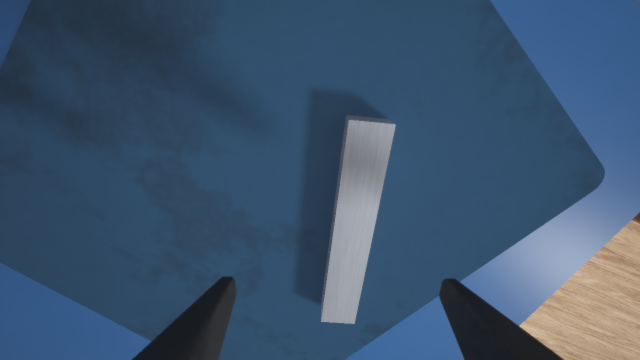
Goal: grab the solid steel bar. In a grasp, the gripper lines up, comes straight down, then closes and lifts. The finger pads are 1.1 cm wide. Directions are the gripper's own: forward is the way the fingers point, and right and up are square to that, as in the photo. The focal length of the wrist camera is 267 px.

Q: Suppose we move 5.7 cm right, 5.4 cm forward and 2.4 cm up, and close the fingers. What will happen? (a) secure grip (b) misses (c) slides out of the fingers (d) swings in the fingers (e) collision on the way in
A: e

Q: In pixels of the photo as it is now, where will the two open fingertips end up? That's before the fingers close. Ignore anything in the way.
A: (356, 185) and (506, 187)

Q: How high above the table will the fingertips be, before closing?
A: 0.5 cm

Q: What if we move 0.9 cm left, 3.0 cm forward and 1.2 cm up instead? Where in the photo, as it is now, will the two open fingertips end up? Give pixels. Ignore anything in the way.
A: (232, 223) and (403, 225)

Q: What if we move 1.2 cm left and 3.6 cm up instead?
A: (193, 210) and (427, 213)
